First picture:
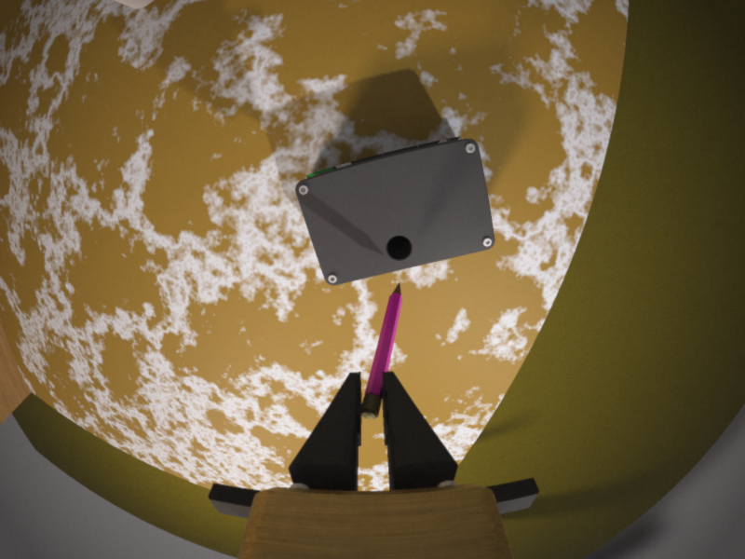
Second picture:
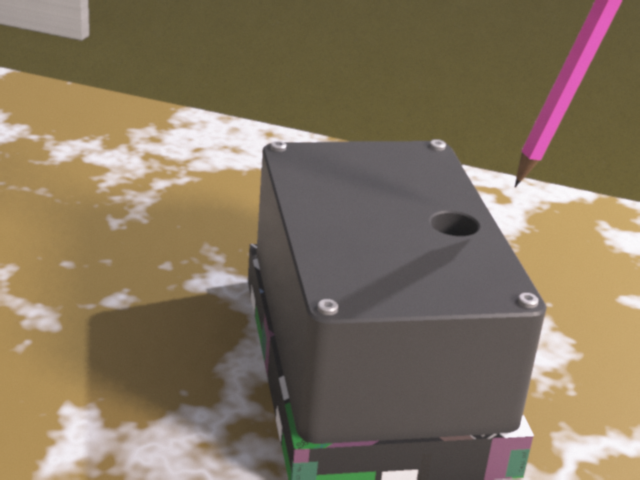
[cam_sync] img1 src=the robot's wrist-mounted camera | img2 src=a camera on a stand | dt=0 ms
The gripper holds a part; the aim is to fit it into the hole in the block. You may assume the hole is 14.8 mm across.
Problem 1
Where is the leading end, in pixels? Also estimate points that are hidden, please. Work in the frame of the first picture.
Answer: (399, 283)

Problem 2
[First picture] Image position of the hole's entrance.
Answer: (399, 247)

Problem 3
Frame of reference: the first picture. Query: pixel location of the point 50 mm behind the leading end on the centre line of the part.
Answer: (384, 348)

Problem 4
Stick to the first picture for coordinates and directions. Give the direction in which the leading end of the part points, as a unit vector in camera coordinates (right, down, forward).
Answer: [0.19, -0.56, 0.80]

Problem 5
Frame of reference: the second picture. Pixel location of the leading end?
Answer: (515, 187)

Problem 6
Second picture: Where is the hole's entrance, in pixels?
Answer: (454, 223)

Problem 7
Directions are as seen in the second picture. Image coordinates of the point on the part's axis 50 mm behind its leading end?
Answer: (584, 48)

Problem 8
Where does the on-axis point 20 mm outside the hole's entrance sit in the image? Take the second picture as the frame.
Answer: (463, 165)

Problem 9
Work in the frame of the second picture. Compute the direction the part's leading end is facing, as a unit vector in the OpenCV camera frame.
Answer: [-0.26, 0.72, 0.64]

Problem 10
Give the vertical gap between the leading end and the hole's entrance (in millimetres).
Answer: 15 mm

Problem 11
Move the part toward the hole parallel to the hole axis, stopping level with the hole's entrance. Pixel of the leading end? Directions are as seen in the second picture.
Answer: (506, 229)

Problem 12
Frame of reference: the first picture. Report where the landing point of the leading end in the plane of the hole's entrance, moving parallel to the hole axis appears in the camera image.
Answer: (398, 273)

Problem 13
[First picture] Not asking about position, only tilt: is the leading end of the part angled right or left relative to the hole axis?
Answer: right

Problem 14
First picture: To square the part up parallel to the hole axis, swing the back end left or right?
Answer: right

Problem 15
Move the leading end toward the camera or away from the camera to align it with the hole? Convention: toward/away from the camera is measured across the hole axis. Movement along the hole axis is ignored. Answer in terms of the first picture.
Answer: toward

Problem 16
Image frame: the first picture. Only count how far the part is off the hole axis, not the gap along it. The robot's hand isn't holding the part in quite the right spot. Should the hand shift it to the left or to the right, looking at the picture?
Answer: It should shift it to the right.

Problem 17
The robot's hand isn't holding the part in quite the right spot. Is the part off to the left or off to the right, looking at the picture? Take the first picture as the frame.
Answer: It's off to the left.

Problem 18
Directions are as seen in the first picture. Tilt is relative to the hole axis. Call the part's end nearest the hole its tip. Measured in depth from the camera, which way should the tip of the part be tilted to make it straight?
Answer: Away from the camera

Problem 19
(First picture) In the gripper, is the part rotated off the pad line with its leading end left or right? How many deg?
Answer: right, 12 degrees

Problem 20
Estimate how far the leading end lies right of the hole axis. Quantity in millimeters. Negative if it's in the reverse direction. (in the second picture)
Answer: 16
